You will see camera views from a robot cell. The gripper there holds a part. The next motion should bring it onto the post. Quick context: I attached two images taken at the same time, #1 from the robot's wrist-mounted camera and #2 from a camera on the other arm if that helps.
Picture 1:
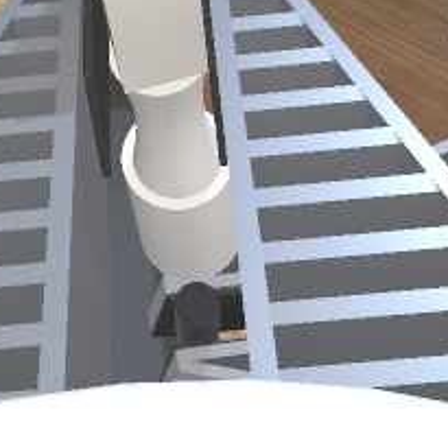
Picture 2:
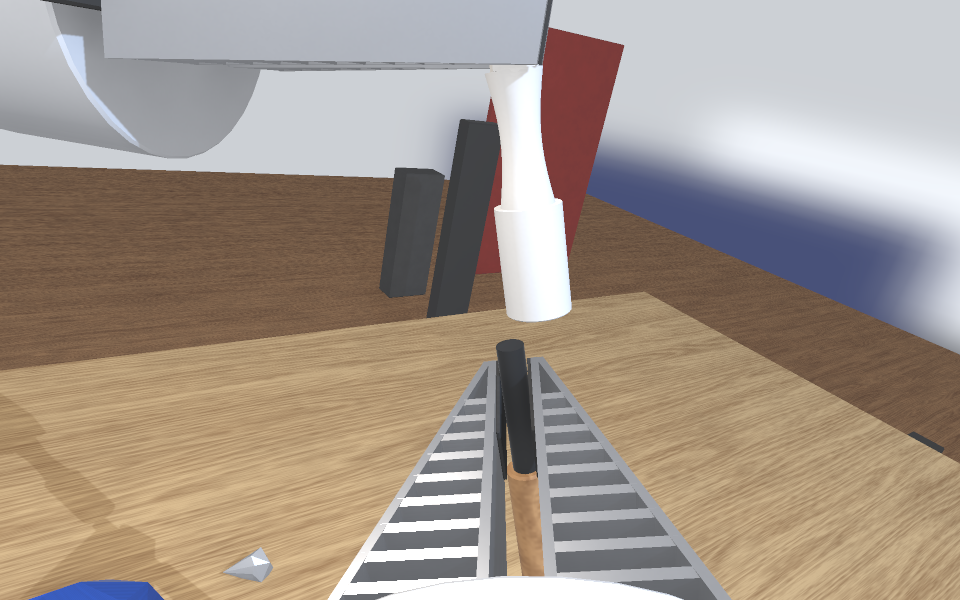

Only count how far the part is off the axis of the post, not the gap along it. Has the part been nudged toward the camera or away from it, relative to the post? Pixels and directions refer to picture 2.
Toward it
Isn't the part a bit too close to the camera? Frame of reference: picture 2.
Yes
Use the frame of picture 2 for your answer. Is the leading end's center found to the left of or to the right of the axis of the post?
right
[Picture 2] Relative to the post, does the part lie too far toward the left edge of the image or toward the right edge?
It lies too far toward the right edge.
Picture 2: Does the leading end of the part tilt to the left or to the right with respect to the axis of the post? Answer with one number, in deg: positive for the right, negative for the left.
0
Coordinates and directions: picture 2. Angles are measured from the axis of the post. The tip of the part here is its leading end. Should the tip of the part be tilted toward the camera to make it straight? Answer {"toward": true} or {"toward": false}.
{"toward": false}
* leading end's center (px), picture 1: x=190, y=230
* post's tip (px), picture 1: x=197, y=304
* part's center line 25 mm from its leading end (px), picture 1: x=176, y=152
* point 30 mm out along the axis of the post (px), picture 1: x=194, y=217
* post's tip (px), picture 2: x=509, y=345
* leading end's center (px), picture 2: x=539, y=311
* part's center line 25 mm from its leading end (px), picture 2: x=527, y=200
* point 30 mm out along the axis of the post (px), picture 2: x=492, y=219
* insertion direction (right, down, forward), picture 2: [0.14, 0.93, 0.35]
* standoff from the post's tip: 7.9 mm
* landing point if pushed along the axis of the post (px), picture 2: x=542, y=342
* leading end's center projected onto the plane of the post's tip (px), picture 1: x=191, y=252
